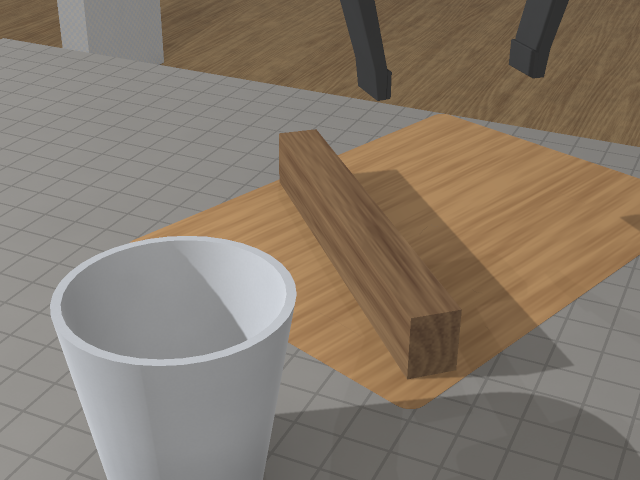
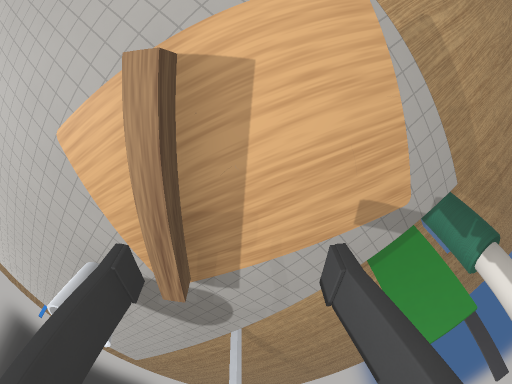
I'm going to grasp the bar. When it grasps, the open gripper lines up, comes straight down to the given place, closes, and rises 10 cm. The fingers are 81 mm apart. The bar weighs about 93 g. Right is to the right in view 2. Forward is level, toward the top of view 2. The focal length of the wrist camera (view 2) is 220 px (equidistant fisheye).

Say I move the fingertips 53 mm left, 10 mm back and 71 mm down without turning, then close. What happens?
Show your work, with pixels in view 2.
Open fingertips: (119, 201) and (218, 201)
Their height above the table: 17 mm
Way in: clear.
The fingers overlap it by 15 mm from their tips.
Width at the pads: 24 mm
Once gripped, the pads press on it head-on.
Weight: about 93 g
Center of mass: (159, 202), 1 mm horizontally from the middle of where it's gripped
The pads can hold that.
Answer: It's held firmly, and lifts cleanly.
